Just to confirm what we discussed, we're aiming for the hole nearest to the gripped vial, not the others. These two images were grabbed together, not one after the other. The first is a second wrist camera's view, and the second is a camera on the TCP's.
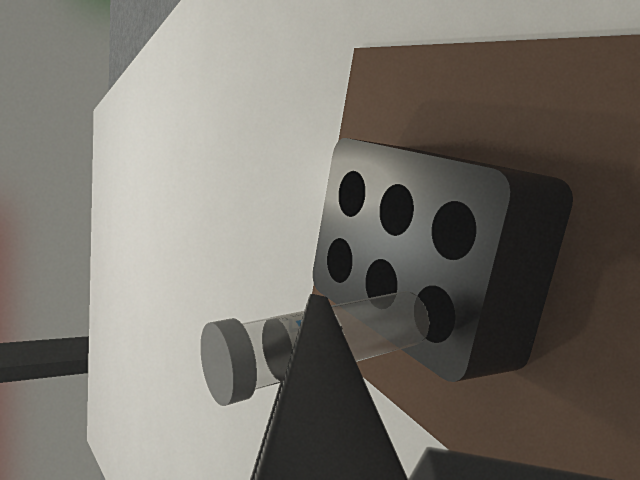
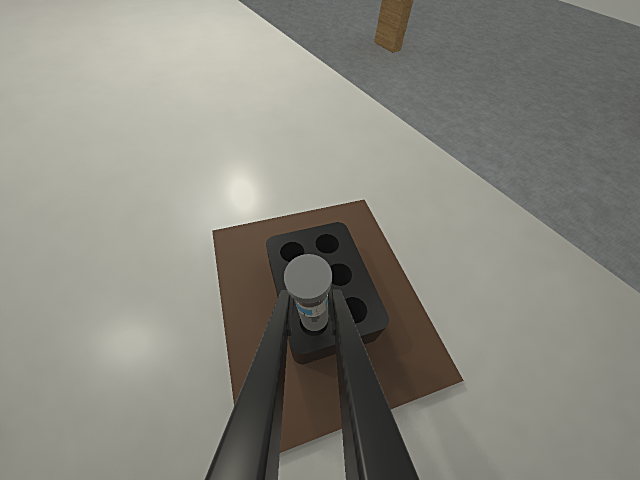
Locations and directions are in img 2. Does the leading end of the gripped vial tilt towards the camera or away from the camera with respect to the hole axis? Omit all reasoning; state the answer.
Away
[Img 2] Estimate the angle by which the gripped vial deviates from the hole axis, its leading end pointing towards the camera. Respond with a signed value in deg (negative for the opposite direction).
-5
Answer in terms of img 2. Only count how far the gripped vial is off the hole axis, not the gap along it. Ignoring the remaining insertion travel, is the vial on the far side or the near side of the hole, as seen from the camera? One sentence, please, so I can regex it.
It is on the near side.
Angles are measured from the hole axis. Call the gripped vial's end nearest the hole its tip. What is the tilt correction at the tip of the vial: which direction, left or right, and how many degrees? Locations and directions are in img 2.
Left, 4°
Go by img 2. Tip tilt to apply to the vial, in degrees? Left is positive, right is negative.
+4°
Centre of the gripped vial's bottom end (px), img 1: (411, 317)
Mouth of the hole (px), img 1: (433, 313)
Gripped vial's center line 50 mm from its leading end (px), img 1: (269, 351)
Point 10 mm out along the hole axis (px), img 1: (410, 315)
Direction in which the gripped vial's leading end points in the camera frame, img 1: [0.83, -0.09, 0.55]
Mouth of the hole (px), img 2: (313, 321)
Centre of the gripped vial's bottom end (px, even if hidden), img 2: (314, 317)
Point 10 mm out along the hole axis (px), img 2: (314, 316)
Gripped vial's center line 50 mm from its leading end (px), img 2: (309, 288)
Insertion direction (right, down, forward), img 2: [-0.05, 0.57, 0.82]
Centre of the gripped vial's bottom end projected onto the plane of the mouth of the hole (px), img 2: (314, 322)
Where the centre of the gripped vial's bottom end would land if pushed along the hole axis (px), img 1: (435, 315)
